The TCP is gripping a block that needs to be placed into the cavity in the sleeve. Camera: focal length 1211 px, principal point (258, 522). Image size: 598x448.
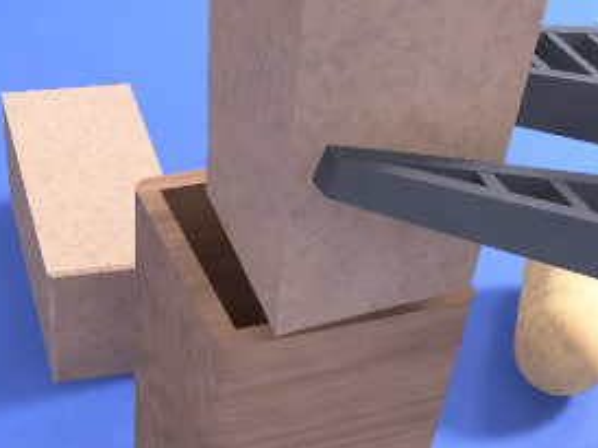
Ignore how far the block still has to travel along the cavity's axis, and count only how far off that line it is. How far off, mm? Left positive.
-6 mm

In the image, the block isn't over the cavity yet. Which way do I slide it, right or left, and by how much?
Left, 6 mm

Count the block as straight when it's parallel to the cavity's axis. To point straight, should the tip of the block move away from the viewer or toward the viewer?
toward

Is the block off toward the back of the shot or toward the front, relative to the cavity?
Toward the front

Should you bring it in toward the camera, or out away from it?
Out away from it
